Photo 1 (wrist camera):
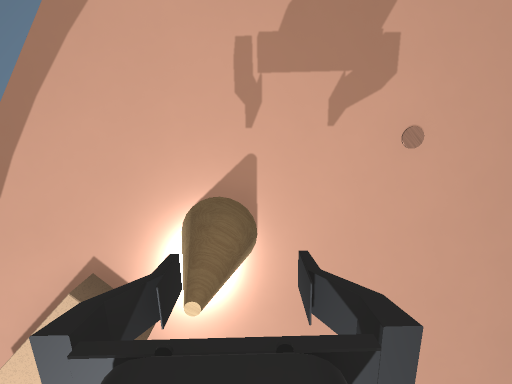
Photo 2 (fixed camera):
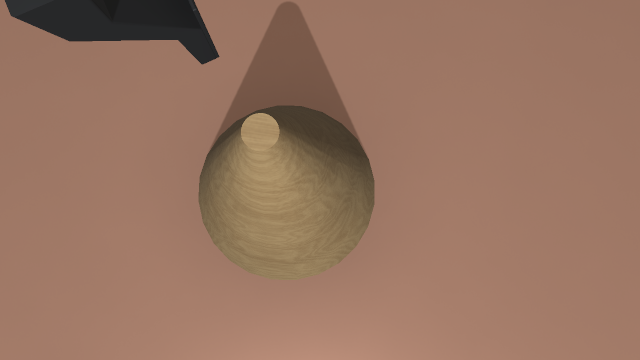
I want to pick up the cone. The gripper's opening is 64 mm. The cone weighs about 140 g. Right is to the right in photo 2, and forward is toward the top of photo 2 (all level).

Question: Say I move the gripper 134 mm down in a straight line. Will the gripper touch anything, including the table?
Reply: Yes
